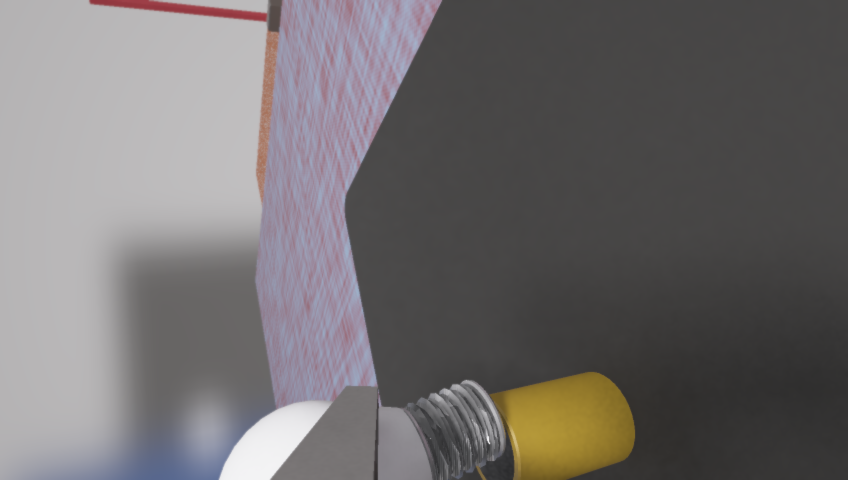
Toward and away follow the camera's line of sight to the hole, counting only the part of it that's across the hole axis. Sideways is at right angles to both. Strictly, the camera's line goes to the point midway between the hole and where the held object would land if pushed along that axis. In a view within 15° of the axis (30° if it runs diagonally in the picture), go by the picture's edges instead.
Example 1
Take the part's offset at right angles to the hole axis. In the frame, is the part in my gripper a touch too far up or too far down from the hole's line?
up
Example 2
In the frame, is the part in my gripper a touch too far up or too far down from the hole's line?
up
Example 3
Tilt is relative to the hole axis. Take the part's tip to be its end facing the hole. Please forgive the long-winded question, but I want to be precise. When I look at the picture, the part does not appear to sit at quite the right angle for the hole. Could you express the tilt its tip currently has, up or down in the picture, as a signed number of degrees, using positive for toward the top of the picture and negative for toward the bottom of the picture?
+9.2°
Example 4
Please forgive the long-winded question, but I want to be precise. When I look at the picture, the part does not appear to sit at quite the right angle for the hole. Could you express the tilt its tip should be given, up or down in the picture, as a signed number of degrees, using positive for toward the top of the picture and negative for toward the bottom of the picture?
-9.2°
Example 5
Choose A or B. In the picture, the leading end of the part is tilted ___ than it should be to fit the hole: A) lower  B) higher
B
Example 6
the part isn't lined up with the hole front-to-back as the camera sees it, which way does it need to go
back, away from the camera
